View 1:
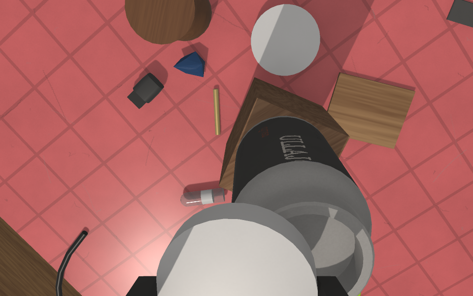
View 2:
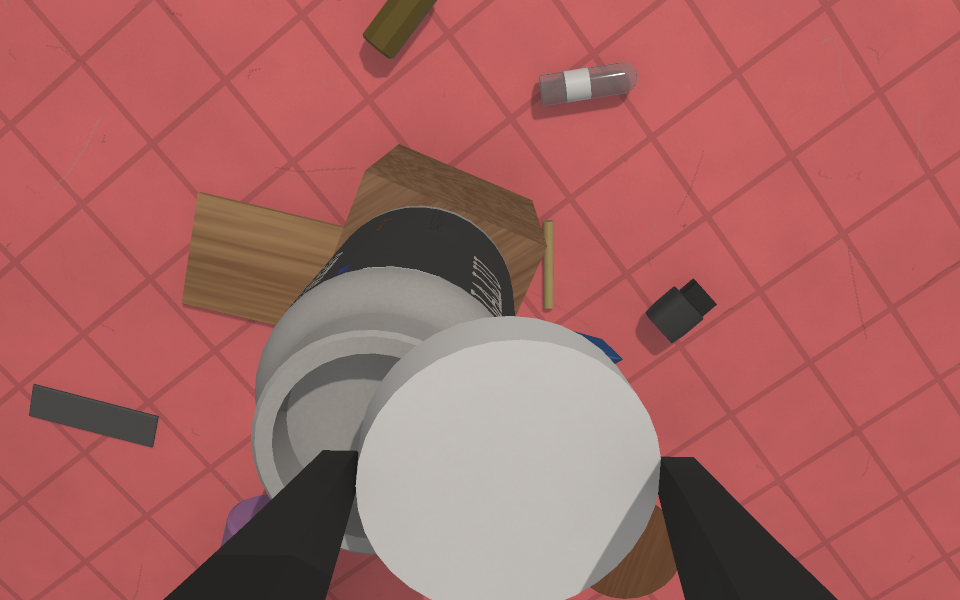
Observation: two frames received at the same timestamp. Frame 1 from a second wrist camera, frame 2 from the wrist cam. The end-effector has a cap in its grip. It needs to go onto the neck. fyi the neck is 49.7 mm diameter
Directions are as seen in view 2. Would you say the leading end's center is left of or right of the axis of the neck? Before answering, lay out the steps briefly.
Leading end at (501,450), neck at (373,449)
Gap along the axis ≈ 3.4 mm
Pushed straight on, it lands at (501,442)
Its miss has a component of 125.8 px right
Scale that way ≈ 5.01 px/mm
Offset = 125.8 / 5.01 = 25.1 mm
So: Right

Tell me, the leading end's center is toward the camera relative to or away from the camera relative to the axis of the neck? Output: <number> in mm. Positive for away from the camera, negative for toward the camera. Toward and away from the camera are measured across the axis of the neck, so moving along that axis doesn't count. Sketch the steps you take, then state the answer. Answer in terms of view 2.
View 2: leading end at (501,450), neck at (373,449)
View 1: leading end at (239,271), neck at (308,263)
Let g be the gap along the axis, d the offset away from view 2's camera, and s the offset to the right in view 2
s ≈ 25.1 mm
In view 2 it looks -6.8 mm out along the axis: 0.46 g + 0.88 d - 0.15 s = -6.8
In view 1 it looks -2.3 mm out along the axis: 0.56 g - 0.76 d - 0.33 s = -2.3
Solving: g = 3.5 mm, d = -5.3 mm
So: -5.3

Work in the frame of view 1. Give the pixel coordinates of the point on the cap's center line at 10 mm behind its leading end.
(236,287)

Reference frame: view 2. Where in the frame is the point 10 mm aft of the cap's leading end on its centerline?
(508,475)

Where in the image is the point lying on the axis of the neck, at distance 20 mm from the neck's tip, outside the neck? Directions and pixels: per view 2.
(357,500)

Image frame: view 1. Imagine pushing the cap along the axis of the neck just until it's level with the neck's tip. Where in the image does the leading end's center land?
(240,266)
